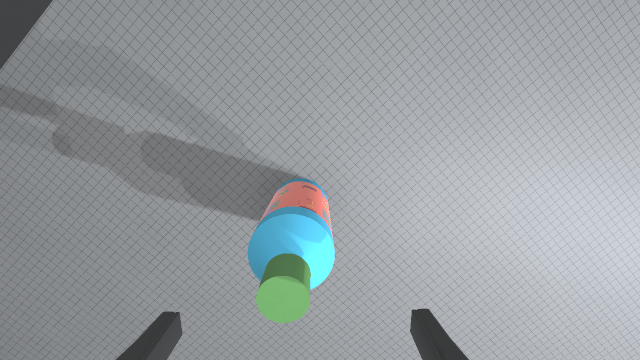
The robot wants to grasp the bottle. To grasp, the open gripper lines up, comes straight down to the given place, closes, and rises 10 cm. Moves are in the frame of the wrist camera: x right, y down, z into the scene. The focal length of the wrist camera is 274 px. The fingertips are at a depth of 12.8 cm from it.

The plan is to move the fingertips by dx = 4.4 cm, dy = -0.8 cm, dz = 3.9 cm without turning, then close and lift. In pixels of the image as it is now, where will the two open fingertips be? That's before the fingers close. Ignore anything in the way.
(286, 276) and (461, 274)

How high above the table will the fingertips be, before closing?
13.5 cm

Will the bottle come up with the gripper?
No.

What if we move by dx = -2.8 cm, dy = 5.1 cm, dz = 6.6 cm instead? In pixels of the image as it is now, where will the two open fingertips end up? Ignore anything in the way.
(189, 345) and (340, 343)

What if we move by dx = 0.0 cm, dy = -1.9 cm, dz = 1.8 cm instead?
(198, 269) and (399, 267)

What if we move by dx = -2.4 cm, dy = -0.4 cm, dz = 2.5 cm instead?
(161, 292) and (353, 290)

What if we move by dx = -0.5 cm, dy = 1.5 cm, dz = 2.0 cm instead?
(191, 330) and (389, 328)

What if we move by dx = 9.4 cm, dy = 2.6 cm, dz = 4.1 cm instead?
(367, 330) and (539, 328)

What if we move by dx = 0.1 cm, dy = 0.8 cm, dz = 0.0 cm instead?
(183, 341) and (412, 338)

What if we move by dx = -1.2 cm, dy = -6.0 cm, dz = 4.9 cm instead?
(200, 190) and (366, 189)
